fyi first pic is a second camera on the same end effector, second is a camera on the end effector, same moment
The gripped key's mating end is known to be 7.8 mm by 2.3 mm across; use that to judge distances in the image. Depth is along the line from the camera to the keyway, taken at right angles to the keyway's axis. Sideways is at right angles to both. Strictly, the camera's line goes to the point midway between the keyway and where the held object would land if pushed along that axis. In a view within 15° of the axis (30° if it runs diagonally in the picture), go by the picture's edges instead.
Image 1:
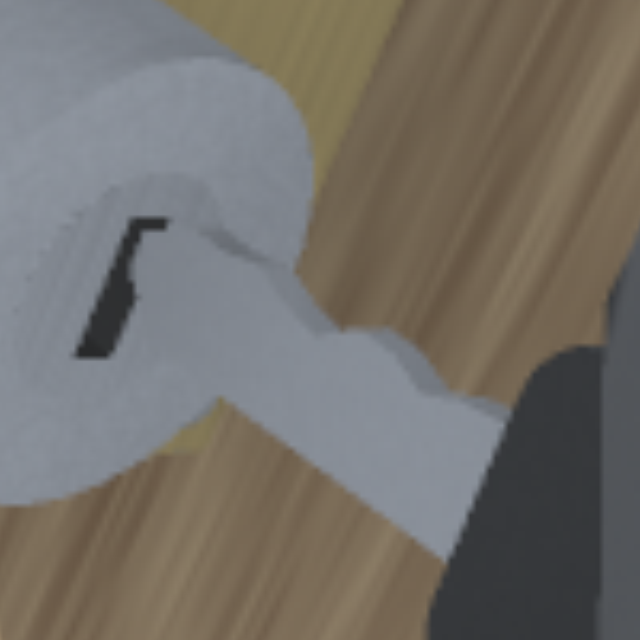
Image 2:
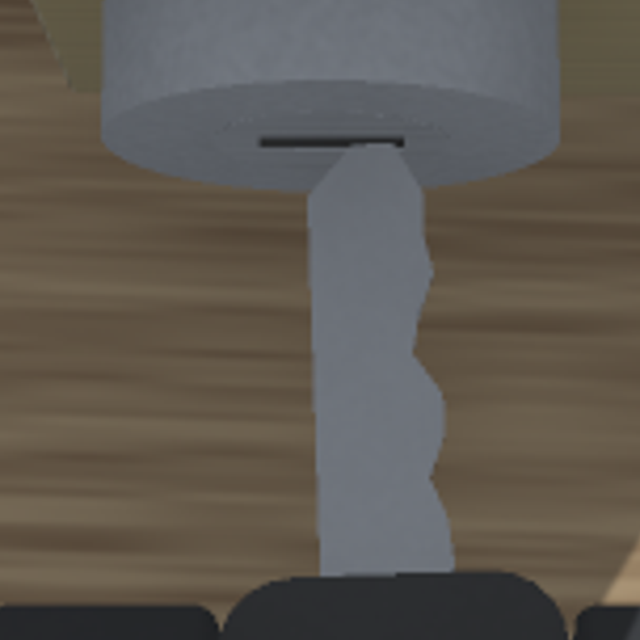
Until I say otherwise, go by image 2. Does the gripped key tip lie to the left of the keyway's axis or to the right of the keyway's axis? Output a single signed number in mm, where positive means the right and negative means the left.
2
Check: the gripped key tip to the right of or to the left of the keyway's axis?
Right
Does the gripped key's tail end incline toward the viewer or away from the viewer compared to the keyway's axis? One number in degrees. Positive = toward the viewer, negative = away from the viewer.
0.9
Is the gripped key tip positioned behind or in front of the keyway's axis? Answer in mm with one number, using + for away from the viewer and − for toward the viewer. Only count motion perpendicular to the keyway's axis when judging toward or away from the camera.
1
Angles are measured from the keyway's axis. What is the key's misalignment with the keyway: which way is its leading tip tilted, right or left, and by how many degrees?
Left, 2.2 degrees
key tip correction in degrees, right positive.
2.2
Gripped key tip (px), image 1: [152, 249]
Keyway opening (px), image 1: [121, 288]
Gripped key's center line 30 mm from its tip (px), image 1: [574, 549]
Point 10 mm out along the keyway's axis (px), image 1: [250, 389]
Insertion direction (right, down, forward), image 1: [-0.73, -0.52, 0.43]
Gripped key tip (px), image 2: [372, 148]
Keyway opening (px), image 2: [331, 141]
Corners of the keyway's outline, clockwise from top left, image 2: [257, 135], [404, 135], [403, 147], [259, 147]
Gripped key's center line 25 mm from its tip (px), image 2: [389, 577]
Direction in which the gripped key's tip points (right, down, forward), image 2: [-0.04, -0.98, 0.20]
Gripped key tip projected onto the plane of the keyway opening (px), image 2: [372, 145]
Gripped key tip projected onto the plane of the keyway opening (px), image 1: [149, 247]
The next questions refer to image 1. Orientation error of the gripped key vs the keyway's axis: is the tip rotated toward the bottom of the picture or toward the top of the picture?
Down
